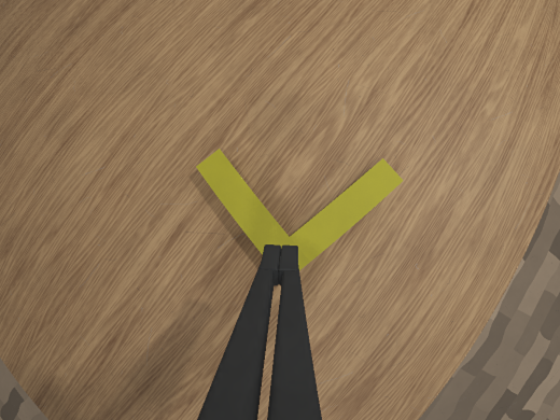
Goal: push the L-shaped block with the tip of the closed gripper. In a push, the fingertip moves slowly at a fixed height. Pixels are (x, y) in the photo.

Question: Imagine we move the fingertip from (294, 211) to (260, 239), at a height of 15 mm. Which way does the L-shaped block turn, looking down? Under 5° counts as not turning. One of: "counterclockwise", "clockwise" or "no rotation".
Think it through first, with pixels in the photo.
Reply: In the photo, it goes mostly left.
The center of mass is at (294, 213).
The push's line passes through the center of mass.
Pushing left, through the center of mass, slides it with almost no turn.
Answer: no rotation
